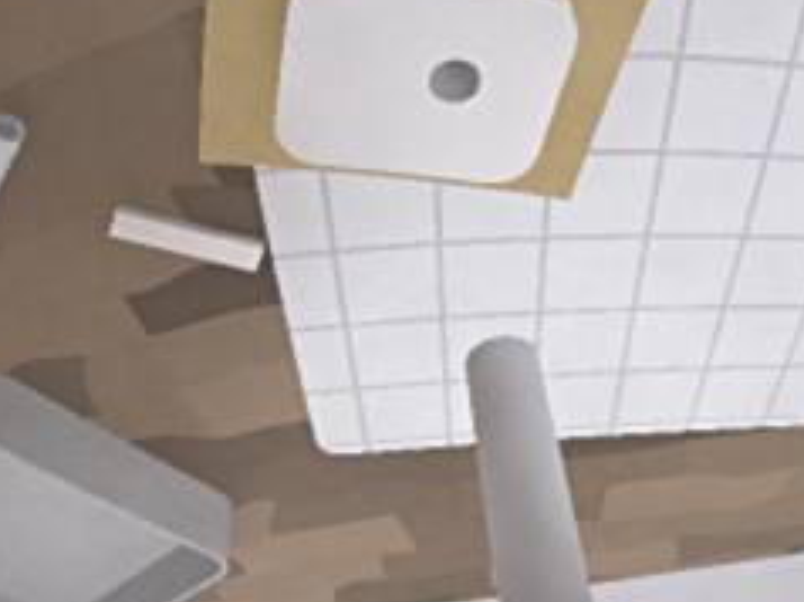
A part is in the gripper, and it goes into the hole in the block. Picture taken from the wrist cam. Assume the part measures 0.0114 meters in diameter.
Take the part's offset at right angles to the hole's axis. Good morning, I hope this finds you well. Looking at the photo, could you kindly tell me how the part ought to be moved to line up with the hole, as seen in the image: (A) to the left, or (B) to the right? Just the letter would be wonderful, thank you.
A
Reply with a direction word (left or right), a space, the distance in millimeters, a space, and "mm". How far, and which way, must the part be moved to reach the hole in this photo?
left 3 mm
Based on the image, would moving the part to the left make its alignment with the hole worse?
No
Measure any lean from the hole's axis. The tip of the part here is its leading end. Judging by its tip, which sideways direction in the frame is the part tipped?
Left
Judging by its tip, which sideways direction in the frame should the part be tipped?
Right
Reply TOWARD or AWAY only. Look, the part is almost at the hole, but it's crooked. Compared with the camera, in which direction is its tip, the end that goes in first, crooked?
AWAY
